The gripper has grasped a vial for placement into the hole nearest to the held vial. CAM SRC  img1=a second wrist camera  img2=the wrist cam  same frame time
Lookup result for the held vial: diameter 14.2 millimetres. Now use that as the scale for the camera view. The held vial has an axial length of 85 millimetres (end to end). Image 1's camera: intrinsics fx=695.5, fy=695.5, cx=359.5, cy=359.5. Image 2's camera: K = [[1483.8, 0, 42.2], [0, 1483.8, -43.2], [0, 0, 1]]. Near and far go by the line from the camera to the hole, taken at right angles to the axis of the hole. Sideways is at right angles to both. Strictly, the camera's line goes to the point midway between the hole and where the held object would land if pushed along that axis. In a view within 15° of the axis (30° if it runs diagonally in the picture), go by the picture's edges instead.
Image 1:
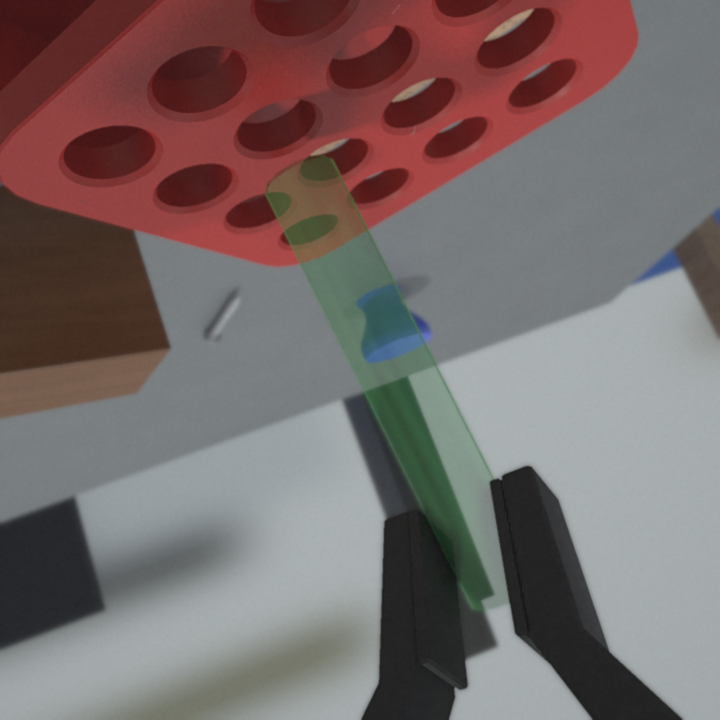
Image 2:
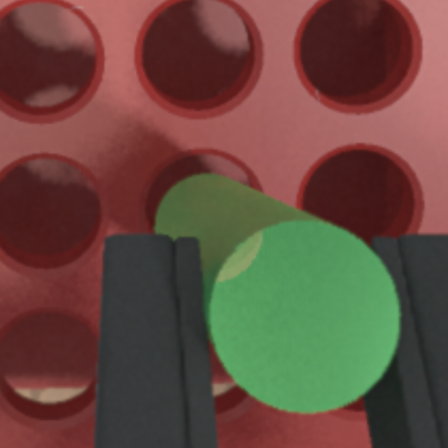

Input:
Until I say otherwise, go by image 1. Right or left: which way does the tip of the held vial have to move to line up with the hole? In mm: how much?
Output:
0.4 mm left
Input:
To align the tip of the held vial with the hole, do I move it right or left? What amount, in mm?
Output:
0.4 mm left
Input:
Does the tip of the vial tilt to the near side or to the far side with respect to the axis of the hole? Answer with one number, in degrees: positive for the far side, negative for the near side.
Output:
-9
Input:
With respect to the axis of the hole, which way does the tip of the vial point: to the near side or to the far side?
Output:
Near side
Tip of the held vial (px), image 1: [297, 174]
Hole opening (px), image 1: [278, 131]
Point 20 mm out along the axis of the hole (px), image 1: [313, 221]
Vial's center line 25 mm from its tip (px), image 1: [356, 292]
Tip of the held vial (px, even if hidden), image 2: [208, 227]
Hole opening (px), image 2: [202, 211]
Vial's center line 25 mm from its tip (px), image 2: [226, 244]
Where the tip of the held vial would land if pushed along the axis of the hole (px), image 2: [200, 209]
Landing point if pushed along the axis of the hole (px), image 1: [280, 130]
